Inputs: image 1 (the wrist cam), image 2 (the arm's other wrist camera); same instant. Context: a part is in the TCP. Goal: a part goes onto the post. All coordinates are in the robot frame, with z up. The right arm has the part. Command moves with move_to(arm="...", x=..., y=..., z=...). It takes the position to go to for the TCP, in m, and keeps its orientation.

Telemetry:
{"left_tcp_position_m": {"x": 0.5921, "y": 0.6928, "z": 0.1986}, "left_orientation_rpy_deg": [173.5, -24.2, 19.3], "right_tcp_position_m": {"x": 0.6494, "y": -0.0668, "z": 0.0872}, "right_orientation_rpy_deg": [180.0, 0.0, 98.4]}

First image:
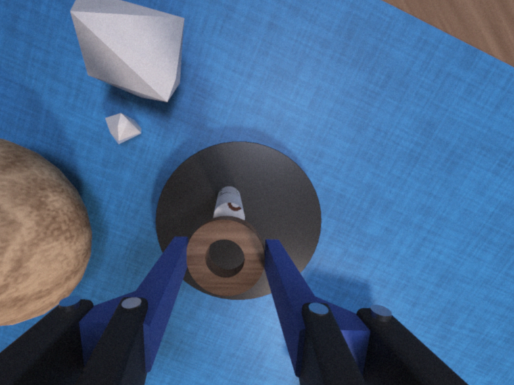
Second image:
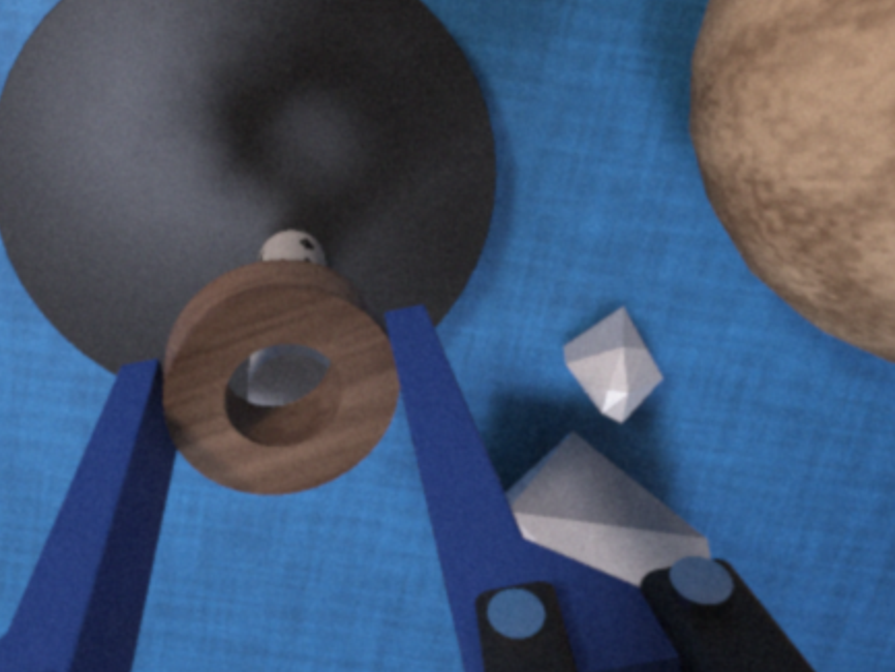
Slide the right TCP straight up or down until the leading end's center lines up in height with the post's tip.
move_to(arm="right", x=0.6494, y=-0.0668, z=0.0769)
